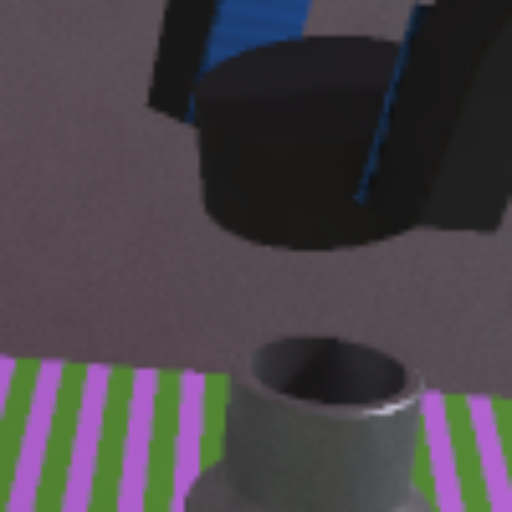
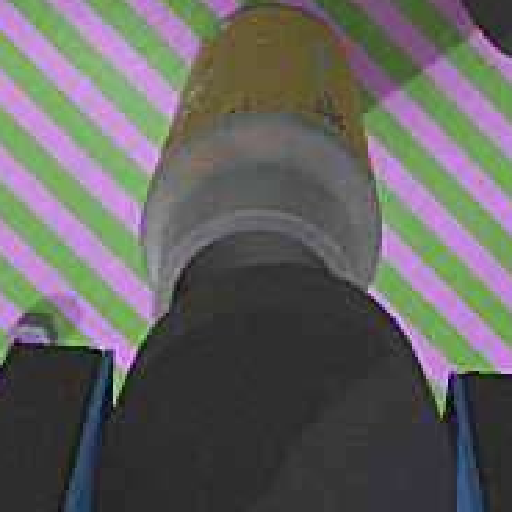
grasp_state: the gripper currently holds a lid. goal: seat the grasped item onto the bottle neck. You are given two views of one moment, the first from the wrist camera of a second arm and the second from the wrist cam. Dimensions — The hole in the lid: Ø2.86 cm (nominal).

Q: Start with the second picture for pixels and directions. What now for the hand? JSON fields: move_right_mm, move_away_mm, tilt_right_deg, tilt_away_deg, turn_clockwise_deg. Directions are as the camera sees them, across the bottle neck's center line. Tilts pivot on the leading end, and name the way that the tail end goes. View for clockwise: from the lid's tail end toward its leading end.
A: {"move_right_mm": -2.8, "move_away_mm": 1.6, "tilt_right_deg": 0, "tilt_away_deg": 12, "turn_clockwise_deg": 0}
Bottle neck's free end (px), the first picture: (327, 369)
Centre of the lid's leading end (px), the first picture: (324, 192)
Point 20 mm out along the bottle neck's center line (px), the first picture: (344, 233)
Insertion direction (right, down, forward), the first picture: [-0.06, 0.90, 0.44]
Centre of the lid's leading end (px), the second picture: (275, 426)
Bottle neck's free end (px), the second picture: (255, 313)
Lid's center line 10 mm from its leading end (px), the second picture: (275, 470)
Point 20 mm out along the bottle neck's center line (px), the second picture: (249, 409)
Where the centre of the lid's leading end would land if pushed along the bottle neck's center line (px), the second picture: (278, 302)
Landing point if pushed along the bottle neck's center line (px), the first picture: (305, 365)
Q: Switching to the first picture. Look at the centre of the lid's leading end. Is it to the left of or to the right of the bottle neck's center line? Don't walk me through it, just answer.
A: Left
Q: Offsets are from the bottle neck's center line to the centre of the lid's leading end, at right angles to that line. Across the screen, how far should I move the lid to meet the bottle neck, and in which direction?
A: 3 mm to the right
